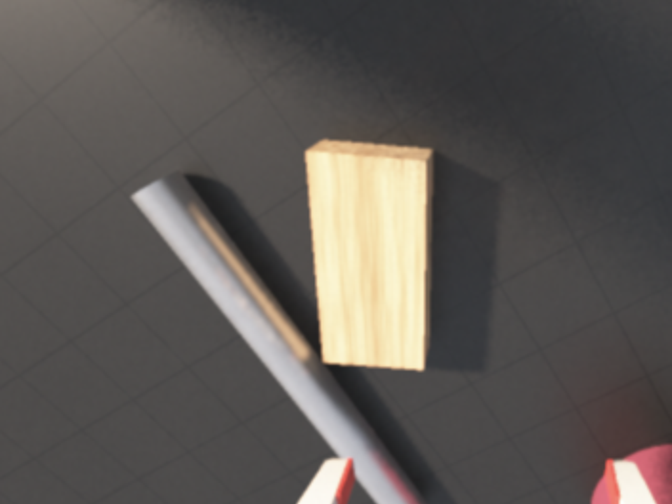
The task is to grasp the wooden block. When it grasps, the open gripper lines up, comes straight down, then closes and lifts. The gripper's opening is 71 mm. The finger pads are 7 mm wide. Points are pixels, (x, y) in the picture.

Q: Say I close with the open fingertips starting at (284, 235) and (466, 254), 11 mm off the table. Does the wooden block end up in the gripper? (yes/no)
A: yes
